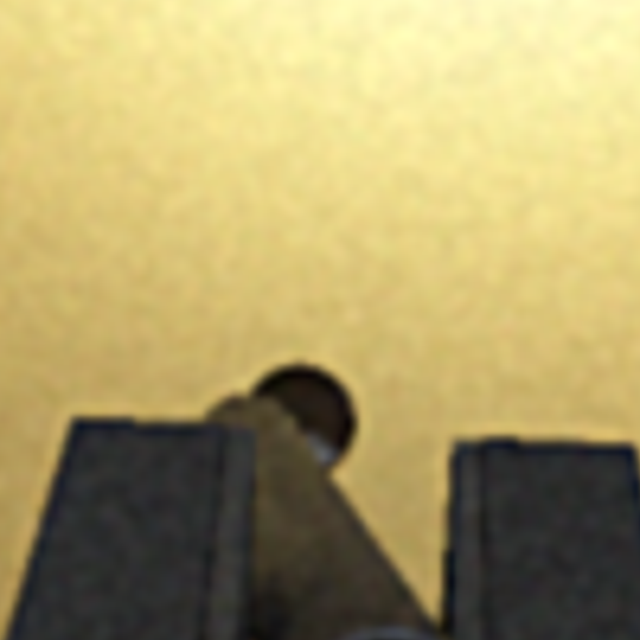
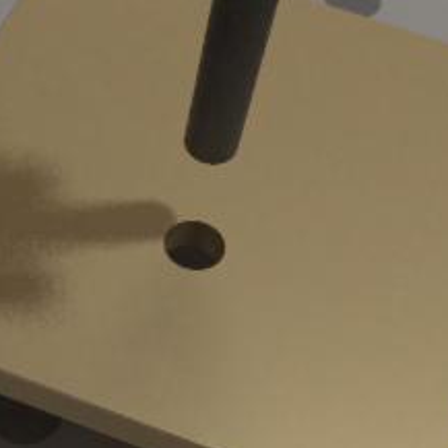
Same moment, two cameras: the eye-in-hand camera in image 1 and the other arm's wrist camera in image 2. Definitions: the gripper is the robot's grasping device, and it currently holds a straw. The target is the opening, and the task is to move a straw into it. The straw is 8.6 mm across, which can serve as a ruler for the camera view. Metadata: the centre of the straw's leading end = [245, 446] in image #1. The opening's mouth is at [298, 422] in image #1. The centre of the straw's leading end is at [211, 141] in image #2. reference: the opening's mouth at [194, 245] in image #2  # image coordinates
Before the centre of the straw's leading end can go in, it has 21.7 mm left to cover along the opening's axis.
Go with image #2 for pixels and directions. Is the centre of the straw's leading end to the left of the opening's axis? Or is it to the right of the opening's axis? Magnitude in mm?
0.7 mm left
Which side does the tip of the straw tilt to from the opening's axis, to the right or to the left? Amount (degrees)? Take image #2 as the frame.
1° left
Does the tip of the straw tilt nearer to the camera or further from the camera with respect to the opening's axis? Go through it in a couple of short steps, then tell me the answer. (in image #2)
If it were straight, the straw would be seen about 43° from end-on
It's seen about 37° from end-on
Its tail end leans 43 - 37 = 6° nearer to the camera, so its tip points further from the camera
Answer: Further
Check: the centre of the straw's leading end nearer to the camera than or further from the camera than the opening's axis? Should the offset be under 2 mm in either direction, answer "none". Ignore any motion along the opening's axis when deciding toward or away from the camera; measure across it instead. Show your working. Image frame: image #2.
Tip at [211, 141], opening at [194, 245]
Gap along the axis ≈ 21.7 mm
Pushed straight in, it lands at [194, 227]
Its miss has a component of 17.0 px further from the camera
Scale that way ≈ 4.66 px/mm
Offset = 17.0 / 4.66 = 3.6 mm
Answer: Further
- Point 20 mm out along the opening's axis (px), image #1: [292, 448]
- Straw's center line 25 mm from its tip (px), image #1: [266, 488]
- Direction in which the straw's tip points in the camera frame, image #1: [-0.09, 0.10, 0.99]
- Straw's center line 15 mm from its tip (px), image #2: [225, 80]
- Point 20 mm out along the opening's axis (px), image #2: [210, 167]
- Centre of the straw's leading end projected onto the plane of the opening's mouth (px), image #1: [257, 418]
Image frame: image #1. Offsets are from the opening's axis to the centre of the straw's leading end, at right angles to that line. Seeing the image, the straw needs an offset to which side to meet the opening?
The right
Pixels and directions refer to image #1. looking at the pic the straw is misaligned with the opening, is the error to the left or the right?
to the left
